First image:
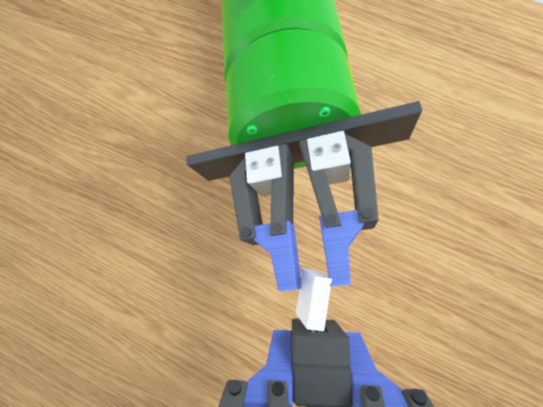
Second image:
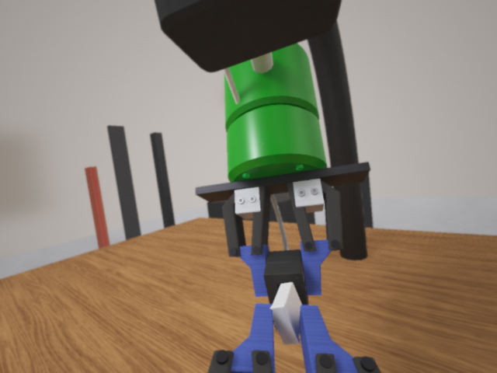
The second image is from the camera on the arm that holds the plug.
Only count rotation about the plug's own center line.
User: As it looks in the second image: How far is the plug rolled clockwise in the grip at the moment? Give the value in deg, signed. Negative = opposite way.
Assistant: -24
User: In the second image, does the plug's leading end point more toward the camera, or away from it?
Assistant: away
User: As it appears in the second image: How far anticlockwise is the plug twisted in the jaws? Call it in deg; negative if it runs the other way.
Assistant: +24
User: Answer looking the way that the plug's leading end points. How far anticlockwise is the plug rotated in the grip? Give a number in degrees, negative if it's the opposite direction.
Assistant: +24
